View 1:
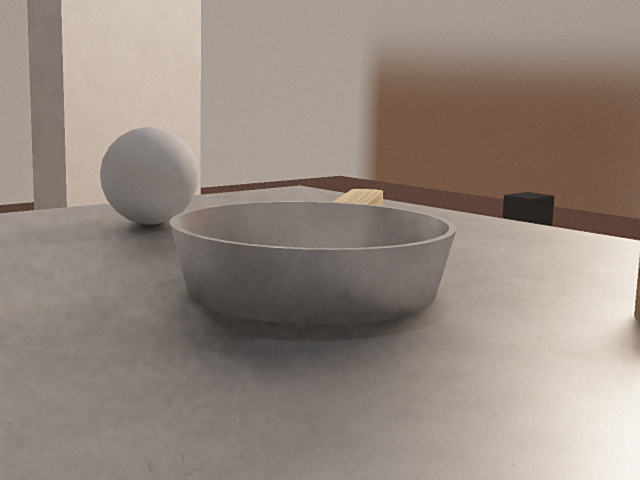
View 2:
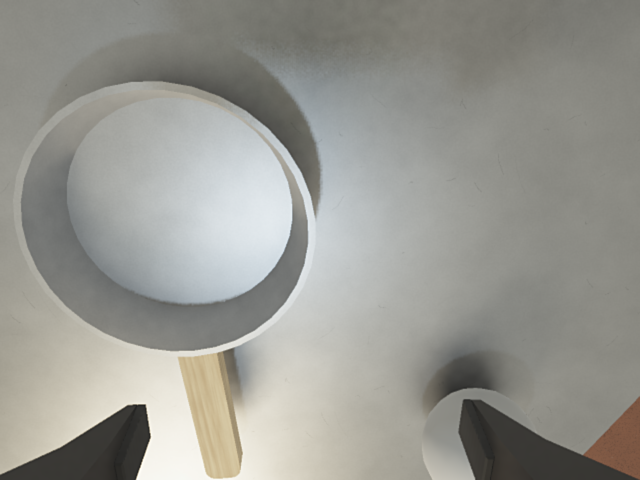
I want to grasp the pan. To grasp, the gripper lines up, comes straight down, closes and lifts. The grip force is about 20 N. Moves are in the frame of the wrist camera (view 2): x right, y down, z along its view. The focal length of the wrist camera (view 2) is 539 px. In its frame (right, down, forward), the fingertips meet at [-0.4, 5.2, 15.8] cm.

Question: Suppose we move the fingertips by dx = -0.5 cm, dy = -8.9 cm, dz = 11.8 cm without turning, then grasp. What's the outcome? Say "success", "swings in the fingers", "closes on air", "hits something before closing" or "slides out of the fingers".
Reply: swings in the fingers
